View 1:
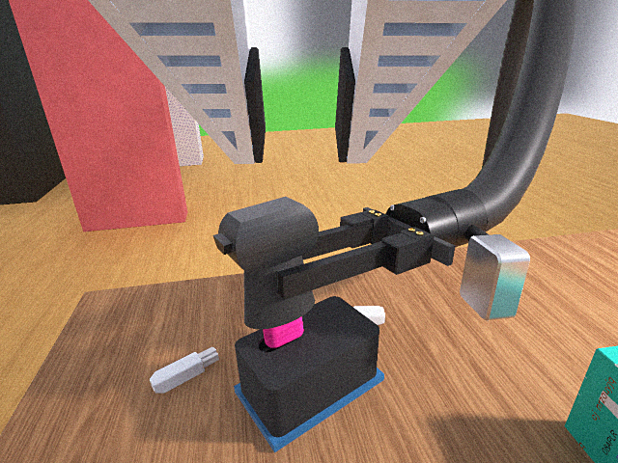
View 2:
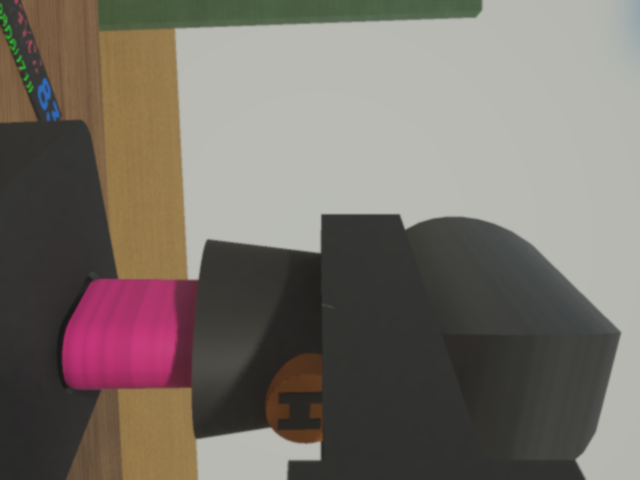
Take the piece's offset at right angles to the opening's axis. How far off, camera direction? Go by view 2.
5.1 mm too close to the camera.
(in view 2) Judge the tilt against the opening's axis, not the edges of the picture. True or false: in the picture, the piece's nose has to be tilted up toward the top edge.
False
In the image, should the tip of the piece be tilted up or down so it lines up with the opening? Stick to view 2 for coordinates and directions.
down
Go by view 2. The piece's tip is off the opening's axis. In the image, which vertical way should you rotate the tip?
Down
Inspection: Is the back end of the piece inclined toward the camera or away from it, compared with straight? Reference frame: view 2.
The back end is inclined 4° away from the camera.
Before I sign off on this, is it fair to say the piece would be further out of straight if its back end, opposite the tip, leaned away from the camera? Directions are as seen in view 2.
Yes
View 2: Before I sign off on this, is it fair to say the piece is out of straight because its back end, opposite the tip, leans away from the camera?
Yes
